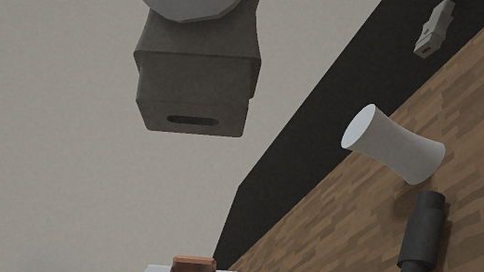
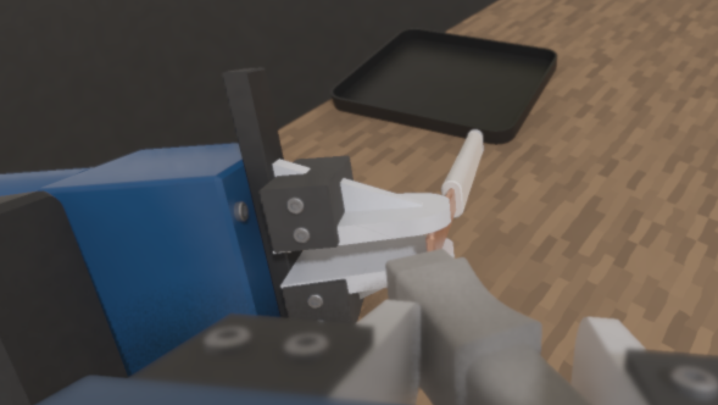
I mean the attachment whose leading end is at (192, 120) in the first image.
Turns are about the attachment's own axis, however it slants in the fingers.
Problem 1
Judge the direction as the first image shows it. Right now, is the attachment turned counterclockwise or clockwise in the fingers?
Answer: clockwise
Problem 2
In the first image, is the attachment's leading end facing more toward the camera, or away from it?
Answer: toward
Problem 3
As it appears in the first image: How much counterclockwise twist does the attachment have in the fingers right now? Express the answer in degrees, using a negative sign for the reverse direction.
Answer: -4
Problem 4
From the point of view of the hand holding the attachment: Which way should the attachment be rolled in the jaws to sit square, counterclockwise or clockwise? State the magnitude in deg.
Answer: 4 deg clockwise
